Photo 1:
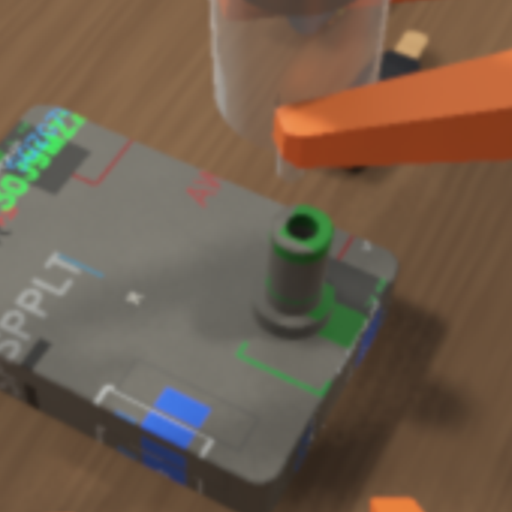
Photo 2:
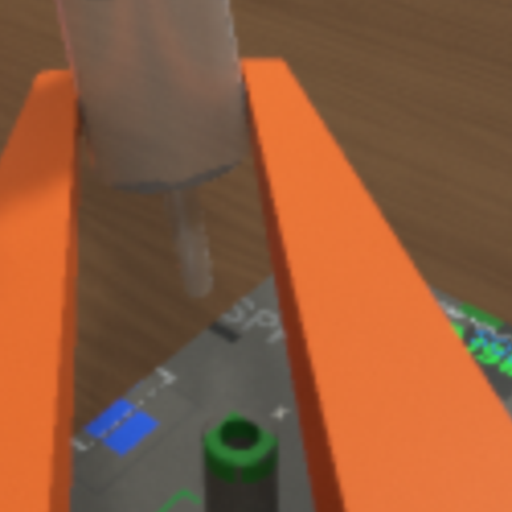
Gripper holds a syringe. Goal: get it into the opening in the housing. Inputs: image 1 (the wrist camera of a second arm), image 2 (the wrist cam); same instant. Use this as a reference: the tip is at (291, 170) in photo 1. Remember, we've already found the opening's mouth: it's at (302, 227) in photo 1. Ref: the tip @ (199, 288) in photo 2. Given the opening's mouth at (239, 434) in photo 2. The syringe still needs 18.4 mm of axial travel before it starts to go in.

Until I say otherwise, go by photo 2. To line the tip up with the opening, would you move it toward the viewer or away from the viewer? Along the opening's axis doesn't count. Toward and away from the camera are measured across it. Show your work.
Photo 2: tip at (199, 288), opening at (239, 434)
Photo 1: tip at (291, 170), opening at (302, 227)
Let g be the gap along the axis, d the offset away from photo 2's camera, and s the offset to the right in photo 2
s ≈ -4.3 mm
In photo 2 it looks 16.1 mm out along the axis: 0.71 g + 0.7 d + 0.01 s = 16.1
In photo 1 it looks -2.6 mm across the axis (right is positive): -0.94 d - 0.35 s = -2.6
Solving: g = 18.4 mm, d = 4.4 mm
So: Toward

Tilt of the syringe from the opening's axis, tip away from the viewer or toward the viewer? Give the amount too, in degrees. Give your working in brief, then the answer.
If it were straight, the syringe would be seen about 51° from end-on
It's seen about 57° from end-on
Its rear end leans 57 - 51 = 6° away from the viewer, so its tip points toward the viewer
So: 6 degrees toward

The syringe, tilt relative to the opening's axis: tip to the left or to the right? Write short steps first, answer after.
Tip at (199, 288)
30 mm back along its center line: (154, 62)
If it were straight, that would be at (189, 70)
The difference has a component of 36.0 px to the left
At about 8.73 px/mm, that's 36.0 / 8.73 = 4.1 mm
Its rear end leans asin(4.1 / 30) = 8° that way, so its tip points to the right
So: Right

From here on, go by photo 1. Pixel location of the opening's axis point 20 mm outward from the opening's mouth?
(315, 134)

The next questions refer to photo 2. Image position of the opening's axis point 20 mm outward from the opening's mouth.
(235, 301)

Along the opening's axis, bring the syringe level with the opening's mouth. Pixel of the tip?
(204, 408)

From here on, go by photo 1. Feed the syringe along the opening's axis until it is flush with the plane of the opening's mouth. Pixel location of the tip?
(280, 254)

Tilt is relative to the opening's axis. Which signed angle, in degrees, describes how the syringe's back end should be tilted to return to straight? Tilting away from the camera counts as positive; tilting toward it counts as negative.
+9°

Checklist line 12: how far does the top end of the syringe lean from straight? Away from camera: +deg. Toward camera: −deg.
-9°

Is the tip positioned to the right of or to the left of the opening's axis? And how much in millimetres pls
2.6 mm left
